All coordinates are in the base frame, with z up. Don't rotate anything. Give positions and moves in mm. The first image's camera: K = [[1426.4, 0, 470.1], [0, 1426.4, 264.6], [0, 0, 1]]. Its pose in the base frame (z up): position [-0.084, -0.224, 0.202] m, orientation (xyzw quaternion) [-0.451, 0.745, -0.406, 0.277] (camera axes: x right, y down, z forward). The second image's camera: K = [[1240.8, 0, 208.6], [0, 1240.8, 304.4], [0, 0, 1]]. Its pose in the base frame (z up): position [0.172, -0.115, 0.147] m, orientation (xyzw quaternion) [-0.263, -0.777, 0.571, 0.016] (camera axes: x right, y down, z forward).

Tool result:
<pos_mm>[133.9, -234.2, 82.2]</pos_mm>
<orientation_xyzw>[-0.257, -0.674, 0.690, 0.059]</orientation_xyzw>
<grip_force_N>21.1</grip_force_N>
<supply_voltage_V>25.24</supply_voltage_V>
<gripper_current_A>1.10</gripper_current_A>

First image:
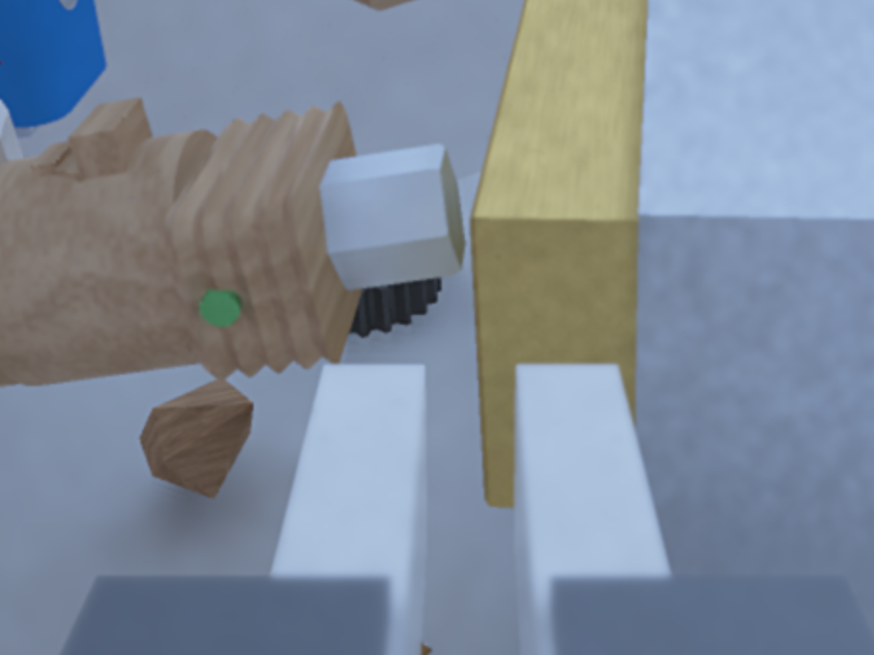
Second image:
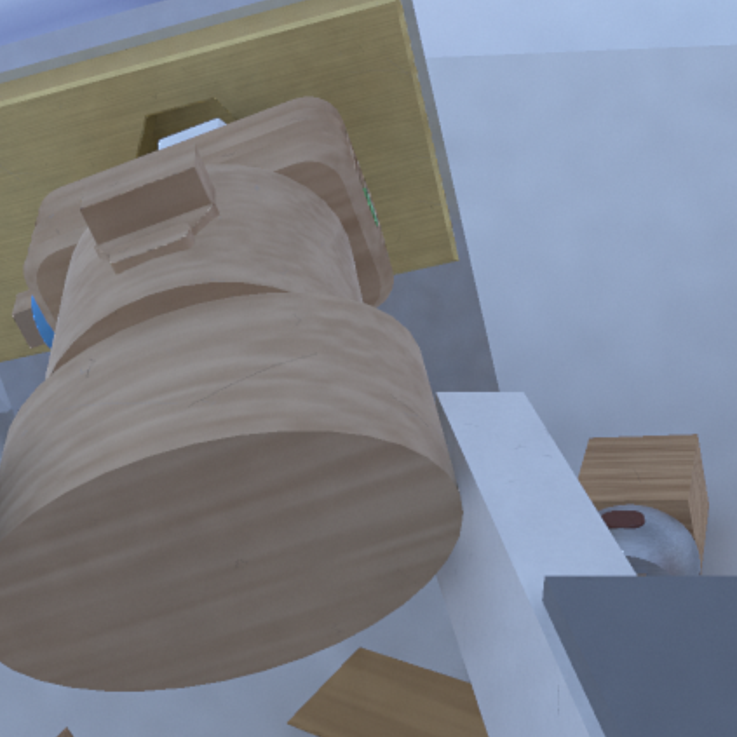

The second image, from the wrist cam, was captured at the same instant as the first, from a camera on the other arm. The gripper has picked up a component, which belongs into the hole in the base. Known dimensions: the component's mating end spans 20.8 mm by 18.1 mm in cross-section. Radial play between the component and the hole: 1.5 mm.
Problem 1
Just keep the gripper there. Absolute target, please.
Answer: [133.9, -234.2, 82.2]
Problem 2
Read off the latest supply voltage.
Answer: 25.24 V
